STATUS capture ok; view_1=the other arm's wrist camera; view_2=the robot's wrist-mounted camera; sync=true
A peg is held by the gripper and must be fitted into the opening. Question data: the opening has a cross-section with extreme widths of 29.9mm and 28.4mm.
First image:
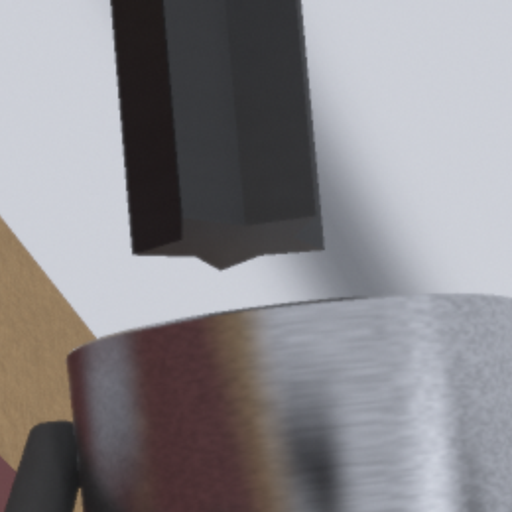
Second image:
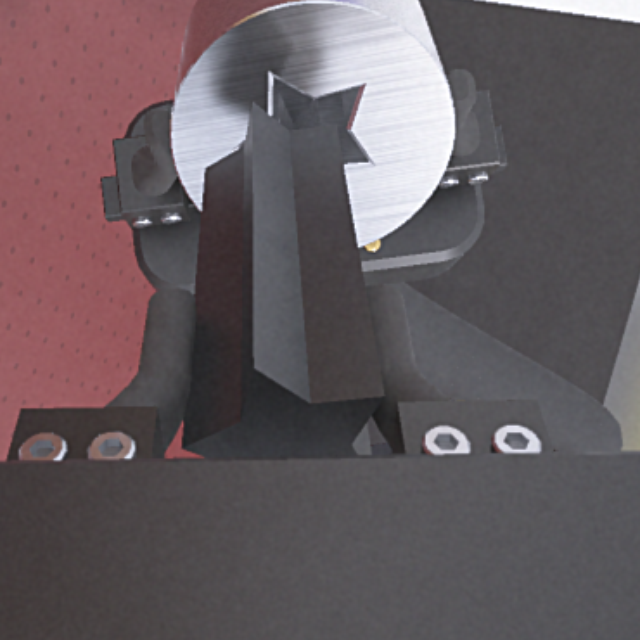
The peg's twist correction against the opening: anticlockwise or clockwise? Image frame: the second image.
The twist correction is anticlockwise.

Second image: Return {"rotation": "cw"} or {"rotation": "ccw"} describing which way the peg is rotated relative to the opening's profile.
{"rotation": "cw"}

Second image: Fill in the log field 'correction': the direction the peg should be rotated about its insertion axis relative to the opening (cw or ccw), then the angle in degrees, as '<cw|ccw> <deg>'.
ccw 9.7

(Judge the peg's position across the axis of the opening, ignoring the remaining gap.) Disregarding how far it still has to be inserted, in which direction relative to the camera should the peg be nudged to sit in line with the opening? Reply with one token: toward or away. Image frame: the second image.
away

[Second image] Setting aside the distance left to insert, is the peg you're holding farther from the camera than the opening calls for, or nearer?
Nearer

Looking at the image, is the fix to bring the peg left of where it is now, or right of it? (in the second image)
The fix is to bring it right.

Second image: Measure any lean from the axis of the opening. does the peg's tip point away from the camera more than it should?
yes

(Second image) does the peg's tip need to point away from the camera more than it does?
no
